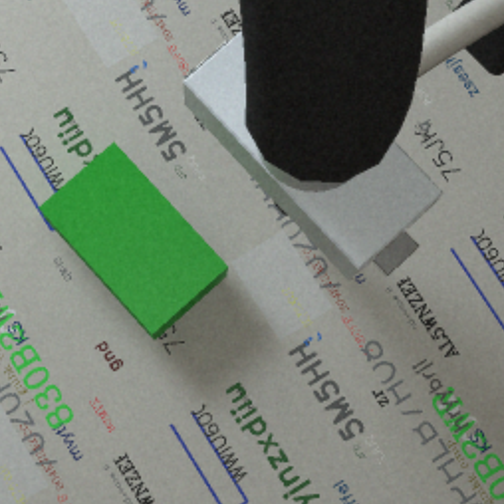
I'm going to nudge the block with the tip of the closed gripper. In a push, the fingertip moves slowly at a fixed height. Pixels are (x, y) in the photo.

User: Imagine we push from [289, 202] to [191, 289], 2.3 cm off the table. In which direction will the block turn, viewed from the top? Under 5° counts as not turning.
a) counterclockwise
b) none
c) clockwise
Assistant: c
